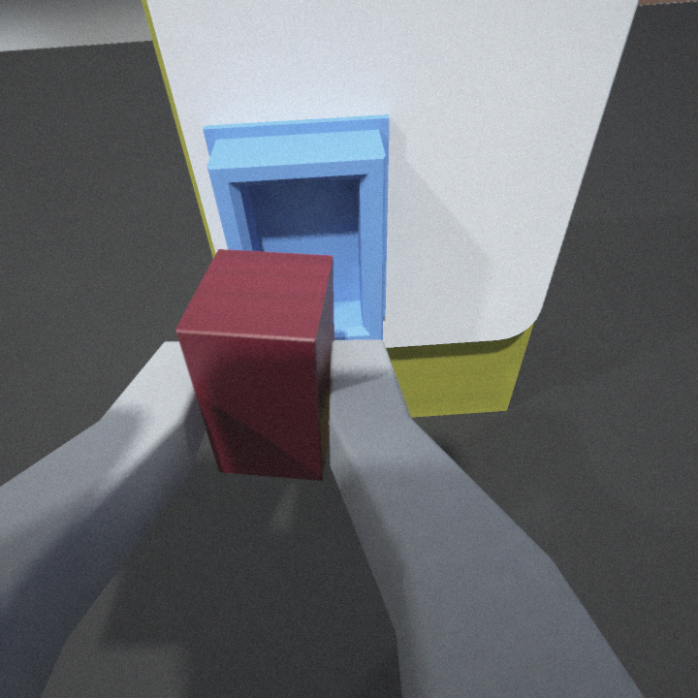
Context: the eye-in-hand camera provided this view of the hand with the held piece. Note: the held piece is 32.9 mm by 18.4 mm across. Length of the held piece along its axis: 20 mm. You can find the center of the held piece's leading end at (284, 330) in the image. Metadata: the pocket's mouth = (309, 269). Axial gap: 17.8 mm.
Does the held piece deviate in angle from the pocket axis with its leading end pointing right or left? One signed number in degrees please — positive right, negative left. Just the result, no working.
9

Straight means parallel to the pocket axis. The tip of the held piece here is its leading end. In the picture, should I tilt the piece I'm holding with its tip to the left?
Yes

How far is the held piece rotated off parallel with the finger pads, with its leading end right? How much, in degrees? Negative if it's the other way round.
6

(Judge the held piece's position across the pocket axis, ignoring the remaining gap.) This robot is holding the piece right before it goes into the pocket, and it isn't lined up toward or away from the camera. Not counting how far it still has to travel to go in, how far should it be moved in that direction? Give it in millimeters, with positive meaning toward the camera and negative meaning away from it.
+0.8 mm

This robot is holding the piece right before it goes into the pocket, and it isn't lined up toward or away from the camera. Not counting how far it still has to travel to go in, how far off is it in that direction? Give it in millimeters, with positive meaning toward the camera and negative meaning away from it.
-0.8 mm

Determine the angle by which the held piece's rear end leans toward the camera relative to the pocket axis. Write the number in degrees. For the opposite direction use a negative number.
1

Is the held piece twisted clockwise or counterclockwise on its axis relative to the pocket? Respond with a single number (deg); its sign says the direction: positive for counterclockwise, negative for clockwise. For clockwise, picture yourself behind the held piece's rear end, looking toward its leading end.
-3

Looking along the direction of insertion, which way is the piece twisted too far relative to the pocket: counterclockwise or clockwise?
clockwise

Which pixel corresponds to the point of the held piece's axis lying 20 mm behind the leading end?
(259, 415)

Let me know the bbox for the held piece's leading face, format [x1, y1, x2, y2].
[218, 248, 335, 394]

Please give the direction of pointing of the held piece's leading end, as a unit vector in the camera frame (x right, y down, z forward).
[0.09, -0.68, 0.73]

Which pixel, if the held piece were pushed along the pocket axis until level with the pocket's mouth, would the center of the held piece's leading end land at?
(287, 271)

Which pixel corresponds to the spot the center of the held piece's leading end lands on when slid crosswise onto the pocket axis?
(309, 327)
